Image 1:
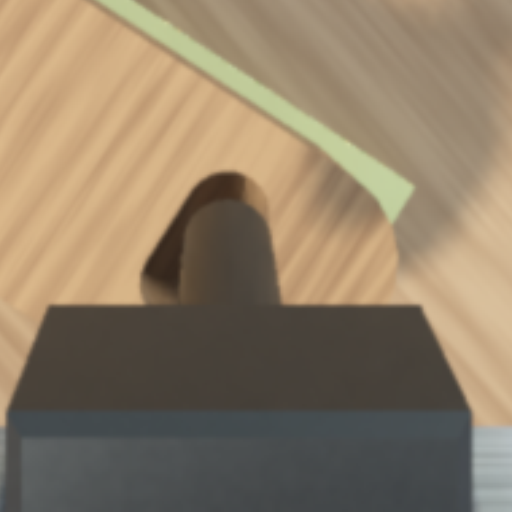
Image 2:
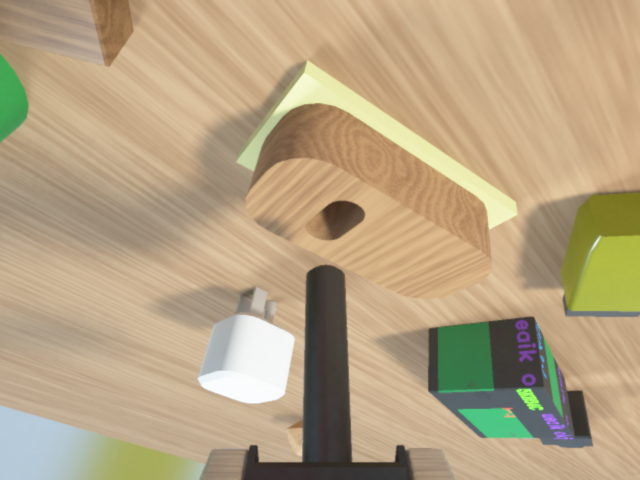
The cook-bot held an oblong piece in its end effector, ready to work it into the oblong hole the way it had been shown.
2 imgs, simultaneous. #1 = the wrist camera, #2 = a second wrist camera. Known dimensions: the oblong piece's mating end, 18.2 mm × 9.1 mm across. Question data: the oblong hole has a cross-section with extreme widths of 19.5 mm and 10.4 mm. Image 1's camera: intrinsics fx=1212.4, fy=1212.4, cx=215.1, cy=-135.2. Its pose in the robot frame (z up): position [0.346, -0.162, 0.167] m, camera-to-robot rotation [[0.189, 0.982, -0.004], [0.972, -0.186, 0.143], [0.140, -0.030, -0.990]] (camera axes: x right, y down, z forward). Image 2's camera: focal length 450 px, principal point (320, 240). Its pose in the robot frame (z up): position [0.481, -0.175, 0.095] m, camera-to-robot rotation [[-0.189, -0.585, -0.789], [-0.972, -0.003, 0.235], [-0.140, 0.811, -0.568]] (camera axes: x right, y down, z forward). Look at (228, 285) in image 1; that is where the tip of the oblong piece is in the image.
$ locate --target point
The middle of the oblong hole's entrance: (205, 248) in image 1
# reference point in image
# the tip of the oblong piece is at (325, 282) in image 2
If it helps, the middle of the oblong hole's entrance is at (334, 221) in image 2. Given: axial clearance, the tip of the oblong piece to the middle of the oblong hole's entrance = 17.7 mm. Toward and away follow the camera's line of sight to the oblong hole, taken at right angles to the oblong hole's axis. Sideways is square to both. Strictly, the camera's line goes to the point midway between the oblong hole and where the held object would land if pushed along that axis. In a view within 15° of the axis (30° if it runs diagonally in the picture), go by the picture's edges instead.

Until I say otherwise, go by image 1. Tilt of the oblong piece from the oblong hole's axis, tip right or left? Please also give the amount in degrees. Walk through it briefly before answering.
Tip at (228, 285)
30 mm back along its center line: (232, 412)
If it were straight, that would be at (285, 404)
The difference has a component of 51.7 px left
At about 12.89 px/mm, that's 51.7 / 12.89 = 4.0 mm
Its tail end leans asin(4.0 / 30) = 8° that way, so its tip points right
Final answer: 8 degrees right

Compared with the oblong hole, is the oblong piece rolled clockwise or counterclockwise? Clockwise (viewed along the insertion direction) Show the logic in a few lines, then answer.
Across its tip, its midline runs from (194, 285) to (261, 285)
Matched to the oblong hole, that would run from (200, 266) to (256, 304)
So it's rolled about 34° counterclockwise
Final answer: Counterclockwise

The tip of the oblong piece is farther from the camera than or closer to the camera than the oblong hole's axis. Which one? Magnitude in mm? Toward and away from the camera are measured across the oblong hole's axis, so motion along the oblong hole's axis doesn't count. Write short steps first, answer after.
Image 1: tip at (228, 285), oblong hole at (205, 248)
Image 2: tip at (325, 282), oblong hole at (334, 221)
Let g be the gap along the axis, d the offset away from image 1's camera, and s the offset to the right in image 1
s ≈ 0.5 mm
In image 1 it looks 4.3 mm out along the axis: 0.3 g + 0.95 d - 0.01 s = 4.3
In image 2 it looks 14.8 mm out along the axis: 0.8 g - 0.53 d + 0.29 s = 14.8
Solving: g = 17.6 mm, d = -1.0 mm
Final answer: 1.0 mm closer
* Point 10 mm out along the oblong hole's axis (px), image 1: (217, 274)
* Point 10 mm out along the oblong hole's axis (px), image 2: (329, 253)
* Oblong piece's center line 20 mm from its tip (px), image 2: (325, 363)
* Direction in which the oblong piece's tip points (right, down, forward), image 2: [0.00, -0.81, 0.59]
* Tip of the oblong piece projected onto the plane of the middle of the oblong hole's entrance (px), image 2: (334, 224)
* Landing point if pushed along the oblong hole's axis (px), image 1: (205, 238)

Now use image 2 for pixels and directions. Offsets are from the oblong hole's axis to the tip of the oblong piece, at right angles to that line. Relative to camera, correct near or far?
Near

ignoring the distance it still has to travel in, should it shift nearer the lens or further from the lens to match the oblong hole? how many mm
nearer the lens, 1.2 mm

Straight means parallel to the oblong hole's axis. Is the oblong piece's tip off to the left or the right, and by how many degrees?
The left, 8°

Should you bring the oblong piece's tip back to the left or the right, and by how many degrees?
The right, 8°
